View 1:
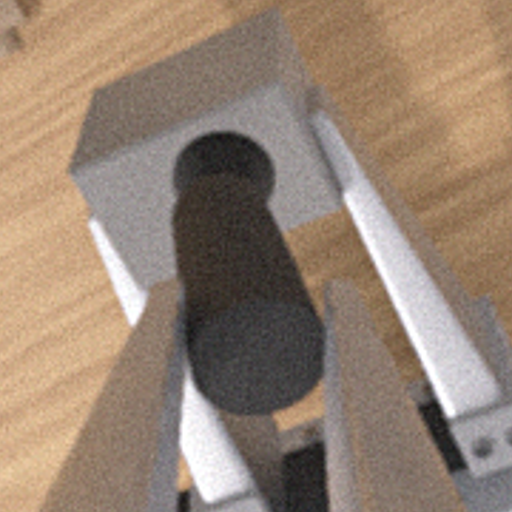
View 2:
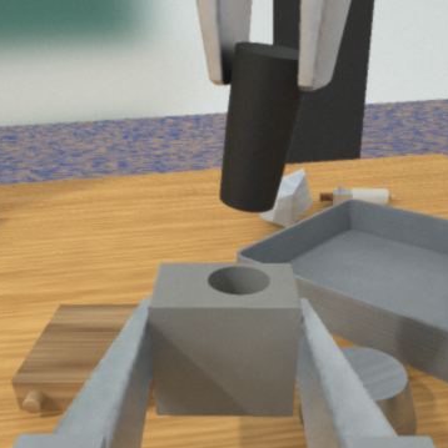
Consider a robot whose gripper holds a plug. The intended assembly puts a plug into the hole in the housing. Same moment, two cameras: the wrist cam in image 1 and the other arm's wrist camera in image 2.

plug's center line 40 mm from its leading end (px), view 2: [272, 63]
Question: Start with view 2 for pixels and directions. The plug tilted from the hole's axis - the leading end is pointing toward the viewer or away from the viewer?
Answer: away
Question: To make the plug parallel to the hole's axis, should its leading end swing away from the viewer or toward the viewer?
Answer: toward
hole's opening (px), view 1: [223, 178]
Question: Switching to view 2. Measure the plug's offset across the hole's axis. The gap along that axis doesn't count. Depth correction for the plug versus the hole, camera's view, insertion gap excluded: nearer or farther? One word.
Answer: nearer
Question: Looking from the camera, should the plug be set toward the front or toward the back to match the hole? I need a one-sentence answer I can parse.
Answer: It should be set toward the front.
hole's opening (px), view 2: [238, 279]
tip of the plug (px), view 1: [220, 217]
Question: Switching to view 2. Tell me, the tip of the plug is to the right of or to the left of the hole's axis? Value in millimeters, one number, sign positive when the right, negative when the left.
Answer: 1.9
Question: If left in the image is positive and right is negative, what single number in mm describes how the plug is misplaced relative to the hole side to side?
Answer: -1.9 mm
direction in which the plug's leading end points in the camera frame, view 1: [-0.15, -0.53, 0.83]
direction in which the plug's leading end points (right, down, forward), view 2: [-0.14, 0.82, 0.56]
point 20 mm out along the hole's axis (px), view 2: [240, 222]
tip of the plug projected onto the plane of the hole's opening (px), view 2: [244, 274]
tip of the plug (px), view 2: [246, 200]
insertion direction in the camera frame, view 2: [0.00, 0.87, 0.49]
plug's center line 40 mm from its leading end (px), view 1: [256, 347]
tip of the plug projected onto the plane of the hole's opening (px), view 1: [223, 156]
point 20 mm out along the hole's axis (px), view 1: [221, 226]
